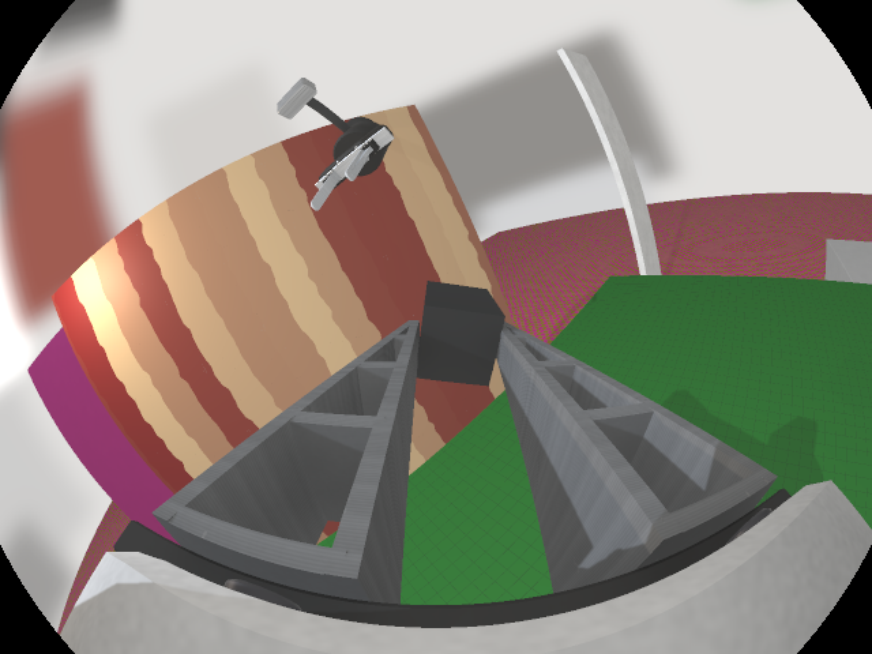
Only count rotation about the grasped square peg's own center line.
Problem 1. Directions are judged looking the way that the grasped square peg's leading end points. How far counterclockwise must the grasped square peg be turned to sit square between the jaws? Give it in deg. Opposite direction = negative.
8
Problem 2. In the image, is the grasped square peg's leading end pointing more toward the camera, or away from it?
Away
